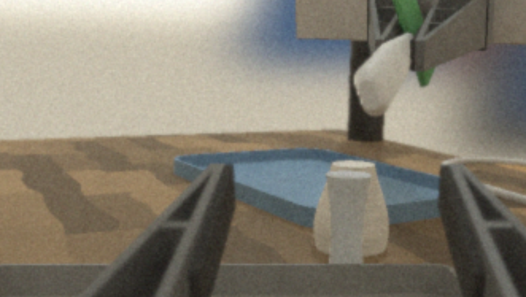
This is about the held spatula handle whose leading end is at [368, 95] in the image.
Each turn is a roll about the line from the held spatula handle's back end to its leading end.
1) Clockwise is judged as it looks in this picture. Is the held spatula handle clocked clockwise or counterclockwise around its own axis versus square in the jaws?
counterclockwise

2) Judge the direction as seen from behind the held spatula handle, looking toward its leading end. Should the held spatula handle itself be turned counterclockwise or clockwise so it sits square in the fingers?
counterclockwise
